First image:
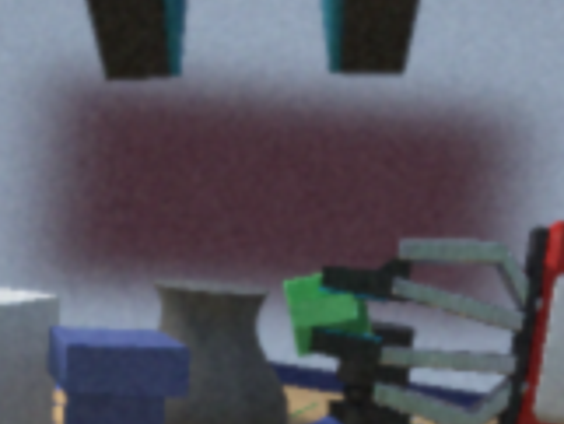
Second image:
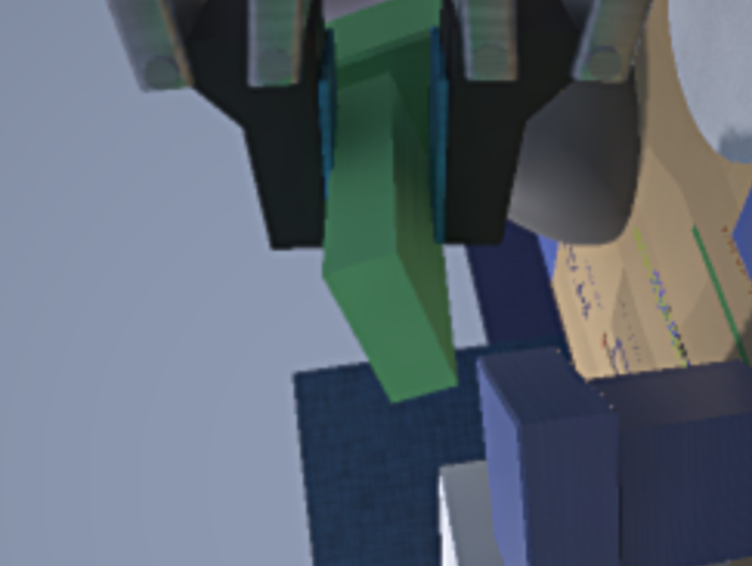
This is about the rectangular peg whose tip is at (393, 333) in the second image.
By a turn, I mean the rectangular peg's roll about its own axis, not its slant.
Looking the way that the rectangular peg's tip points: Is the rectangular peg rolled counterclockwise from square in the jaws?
No
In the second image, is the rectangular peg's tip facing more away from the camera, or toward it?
Toward
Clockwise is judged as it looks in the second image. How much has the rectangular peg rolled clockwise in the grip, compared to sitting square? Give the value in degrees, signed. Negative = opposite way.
-20
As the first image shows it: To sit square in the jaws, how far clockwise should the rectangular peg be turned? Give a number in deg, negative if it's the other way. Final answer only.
20
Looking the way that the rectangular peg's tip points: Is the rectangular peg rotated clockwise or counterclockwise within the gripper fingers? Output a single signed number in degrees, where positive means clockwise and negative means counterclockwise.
20
